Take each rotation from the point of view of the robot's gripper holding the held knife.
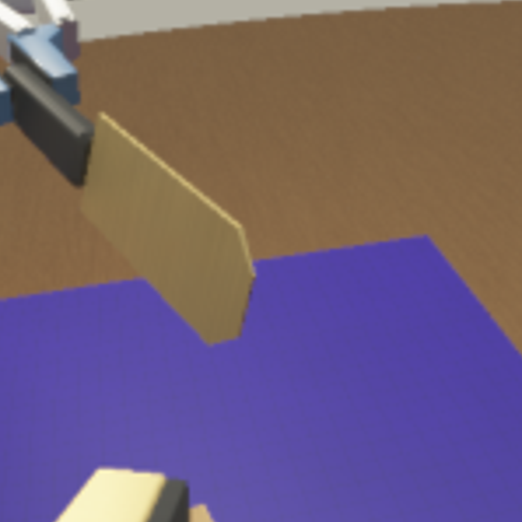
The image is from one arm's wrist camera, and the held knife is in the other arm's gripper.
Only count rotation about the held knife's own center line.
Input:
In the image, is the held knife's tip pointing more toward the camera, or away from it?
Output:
Toward
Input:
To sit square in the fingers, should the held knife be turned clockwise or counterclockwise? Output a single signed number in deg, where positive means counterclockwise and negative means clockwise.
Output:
-17
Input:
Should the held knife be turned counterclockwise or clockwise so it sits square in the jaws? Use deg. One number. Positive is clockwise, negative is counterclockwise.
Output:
17
